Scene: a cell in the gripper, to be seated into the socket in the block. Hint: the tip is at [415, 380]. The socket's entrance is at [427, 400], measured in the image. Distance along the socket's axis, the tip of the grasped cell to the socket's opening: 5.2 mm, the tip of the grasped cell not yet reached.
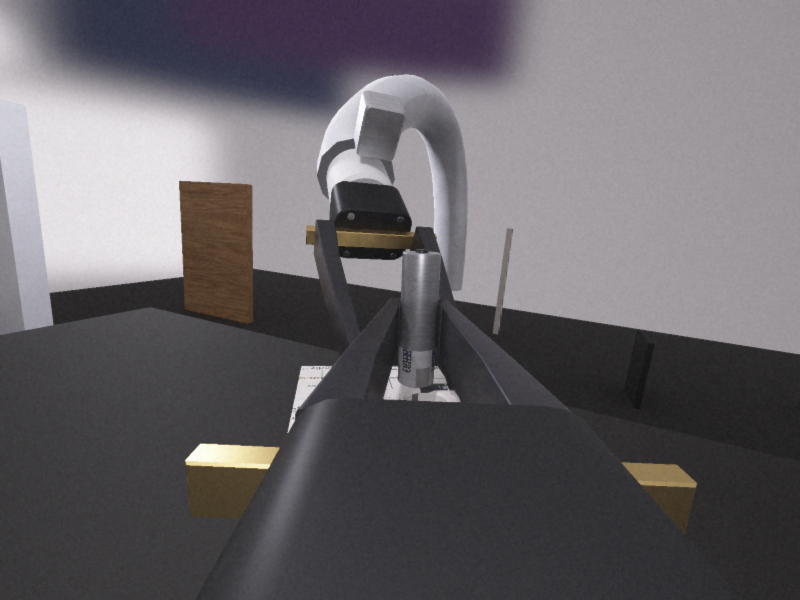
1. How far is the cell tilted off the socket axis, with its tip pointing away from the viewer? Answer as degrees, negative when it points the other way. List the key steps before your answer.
If it were straight, the cell would be seen about 66° from end-on
It's seen about 65° from end-on
Its top leans 66 - 65 = 1° toward the viewer, so its tip points away from the viewer
Answer: 1
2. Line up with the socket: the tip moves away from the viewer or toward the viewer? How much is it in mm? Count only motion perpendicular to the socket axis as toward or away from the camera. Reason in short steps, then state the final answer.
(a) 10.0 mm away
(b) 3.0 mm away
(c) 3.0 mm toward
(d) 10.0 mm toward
Tip at [415, 380], socket at [427, 400]
Gap along the axis ≈ 5.2 mm
Pushed straight in, it lands at [414, 389]
Its miss has a component of 9.2 px away from the viewer
Scale that way ≈ 0.92 px/mm
Offset = 9.2 / 0.92 = 10.0 mm
Answer: d
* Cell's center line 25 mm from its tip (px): [417, 333]
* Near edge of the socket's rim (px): [426, 411]
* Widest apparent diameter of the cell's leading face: 36 px
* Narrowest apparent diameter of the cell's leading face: 15 px
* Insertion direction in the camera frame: [-0.08, 0.97, 0.21]
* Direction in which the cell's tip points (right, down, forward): [-0.04, 0.98, 0.21]
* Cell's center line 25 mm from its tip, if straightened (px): [419, 333]
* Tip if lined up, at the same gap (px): [428, 390]
